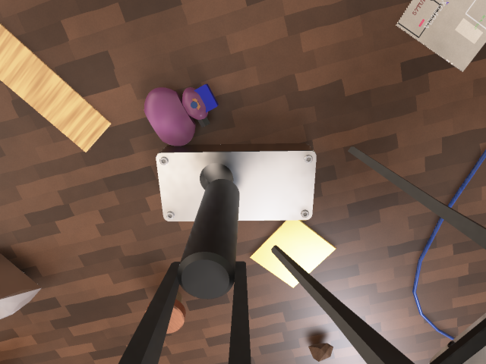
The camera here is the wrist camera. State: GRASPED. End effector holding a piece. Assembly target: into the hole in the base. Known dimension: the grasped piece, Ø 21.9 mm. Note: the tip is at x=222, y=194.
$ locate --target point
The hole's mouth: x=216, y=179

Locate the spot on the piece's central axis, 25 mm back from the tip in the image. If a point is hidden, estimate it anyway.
x=218, y=211

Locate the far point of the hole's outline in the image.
x=213, y=194

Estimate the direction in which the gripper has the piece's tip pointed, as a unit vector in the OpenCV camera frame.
[0.00, -0.36, 0.93]

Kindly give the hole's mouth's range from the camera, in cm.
19.7 cm

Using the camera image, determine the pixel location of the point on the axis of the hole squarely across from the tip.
x=214, y=185

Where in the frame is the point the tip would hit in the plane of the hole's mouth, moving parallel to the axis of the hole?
x=223, y=187

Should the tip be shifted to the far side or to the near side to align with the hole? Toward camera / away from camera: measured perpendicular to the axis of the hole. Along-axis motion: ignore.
Near side

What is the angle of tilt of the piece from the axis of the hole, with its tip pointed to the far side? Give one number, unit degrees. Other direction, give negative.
0.0
